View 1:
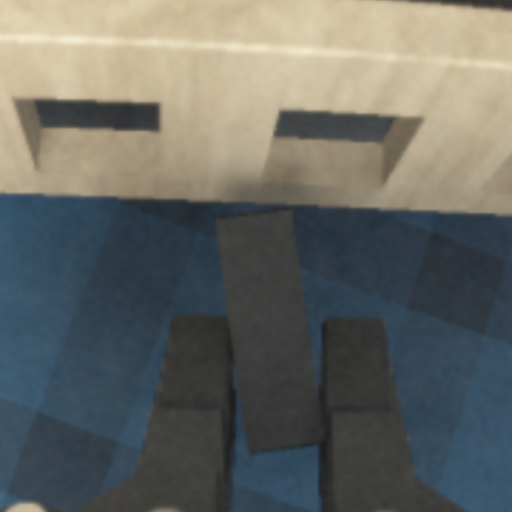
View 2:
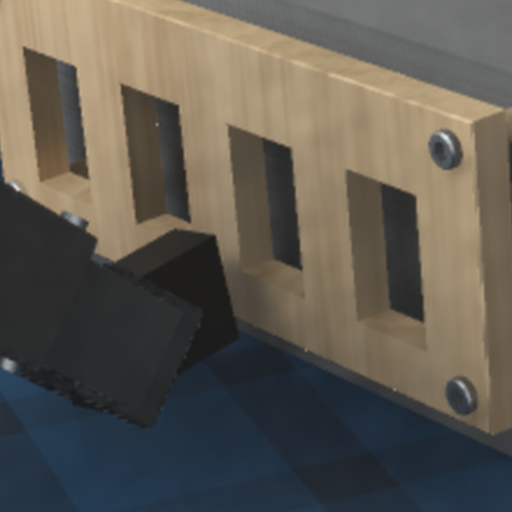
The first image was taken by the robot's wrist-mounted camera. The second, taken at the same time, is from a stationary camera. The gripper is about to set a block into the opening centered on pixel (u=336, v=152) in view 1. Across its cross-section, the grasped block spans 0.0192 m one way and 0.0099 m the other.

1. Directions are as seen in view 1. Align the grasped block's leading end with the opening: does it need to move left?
no

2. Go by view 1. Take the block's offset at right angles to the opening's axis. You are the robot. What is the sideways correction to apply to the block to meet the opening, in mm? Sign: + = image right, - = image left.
+10.9 mm

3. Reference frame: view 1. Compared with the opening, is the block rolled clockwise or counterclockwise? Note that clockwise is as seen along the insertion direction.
counterclockwise

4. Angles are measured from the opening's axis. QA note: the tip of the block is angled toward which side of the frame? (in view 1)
Left

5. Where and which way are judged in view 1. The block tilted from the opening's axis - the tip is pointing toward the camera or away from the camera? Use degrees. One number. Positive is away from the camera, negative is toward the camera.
-5

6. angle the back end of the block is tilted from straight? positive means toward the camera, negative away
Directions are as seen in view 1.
-5°

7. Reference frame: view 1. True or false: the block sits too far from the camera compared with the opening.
True

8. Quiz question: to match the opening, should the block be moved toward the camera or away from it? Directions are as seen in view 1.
Toward it
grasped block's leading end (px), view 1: x=253, y=226
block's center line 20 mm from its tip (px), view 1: x=273, y=370
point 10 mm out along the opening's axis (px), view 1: x=336, y=226
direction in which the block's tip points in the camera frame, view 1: [-0.15, -0.97, 0.17]
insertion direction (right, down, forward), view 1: [0.00, -0.97, 0.26]
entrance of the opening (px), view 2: x=266, y=211
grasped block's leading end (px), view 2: x=208, y=282
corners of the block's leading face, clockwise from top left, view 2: x=178, y=229, x=215, y=235, x=238, y=334, x=201, y=327
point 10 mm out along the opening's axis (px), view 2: x=217, y=228
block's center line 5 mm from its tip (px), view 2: x=188, y=294
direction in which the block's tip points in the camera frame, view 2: [0.70, -0.41, 0.59]
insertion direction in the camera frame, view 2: [0.81, -0.31, 0.50]
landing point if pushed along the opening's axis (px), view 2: x=239, y=270
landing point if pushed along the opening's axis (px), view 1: x=254, y=182

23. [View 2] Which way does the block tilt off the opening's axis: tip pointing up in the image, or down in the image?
up

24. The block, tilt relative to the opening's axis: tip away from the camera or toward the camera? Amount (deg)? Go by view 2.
6 degrees away

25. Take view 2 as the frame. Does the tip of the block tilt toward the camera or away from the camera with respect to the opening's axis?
away
